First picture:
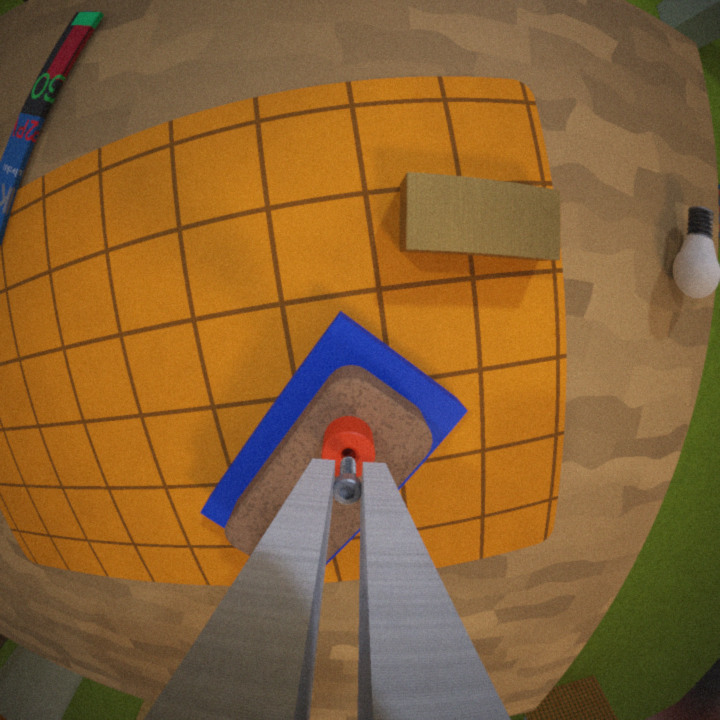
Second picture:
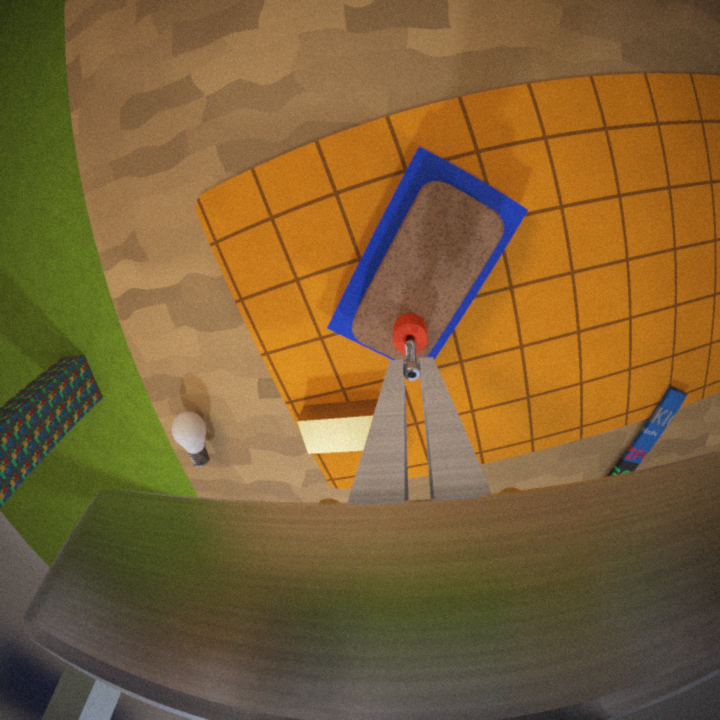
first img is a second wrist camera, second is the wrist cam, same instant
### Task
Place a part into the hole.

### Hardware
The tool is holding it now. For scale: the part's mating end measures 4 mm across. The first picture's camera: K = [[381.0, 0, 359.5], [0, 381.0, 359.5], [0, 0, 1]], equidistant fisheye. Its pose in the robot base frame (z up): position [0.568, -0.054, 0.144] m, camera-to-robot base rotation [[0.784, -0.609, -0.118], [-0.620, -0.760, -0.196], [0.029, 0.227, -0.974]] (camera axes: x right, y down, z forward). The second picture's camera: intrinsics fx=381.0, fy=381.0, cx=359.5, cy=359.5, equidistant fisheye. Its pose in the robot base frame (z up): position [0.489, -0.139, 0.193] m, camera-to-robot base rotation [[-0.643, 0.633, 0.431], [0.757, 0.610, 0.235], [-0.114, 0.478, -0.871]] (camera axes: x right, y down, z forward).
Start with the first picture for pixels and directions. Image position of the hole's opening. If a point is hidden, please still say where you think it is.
[348, 456]
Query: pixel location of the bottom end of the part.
[348, 463]
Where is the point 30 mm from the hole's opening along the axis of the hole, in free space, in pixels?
[348, 524]
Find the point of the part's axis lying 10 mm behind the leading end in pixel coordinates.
[347, 477]
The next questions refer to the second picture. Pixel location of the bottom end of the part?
[410, 344]
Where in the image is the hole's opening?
[410, 340]
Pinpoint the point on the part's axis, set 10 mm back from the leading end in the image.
[411, 359]
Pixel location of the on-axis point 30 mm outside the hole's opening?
[410, 378]
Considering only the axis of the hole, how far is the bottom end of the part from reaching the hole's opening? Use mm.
3.9 mm
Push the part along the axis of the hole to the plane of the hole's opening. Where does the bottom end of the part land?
[410, 340]
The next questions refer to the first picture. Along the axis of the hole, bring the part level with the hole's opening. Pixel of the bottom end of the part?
[348, 456]
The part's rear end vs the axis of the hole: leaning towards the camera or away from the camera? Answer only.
towards
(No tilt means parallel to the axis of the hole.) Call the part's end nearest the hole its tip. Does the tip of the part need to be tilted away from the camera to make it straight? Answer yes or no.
no
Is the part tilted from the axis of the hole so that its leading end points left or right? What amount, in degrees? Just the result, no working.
1 degree right
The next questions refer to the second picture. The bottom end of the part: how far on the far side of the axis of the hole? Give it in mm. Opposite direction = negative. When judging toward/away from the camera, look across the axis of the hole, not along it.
0.0
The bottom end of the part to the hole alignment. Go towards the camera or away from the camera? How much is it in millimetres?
0.0 mm
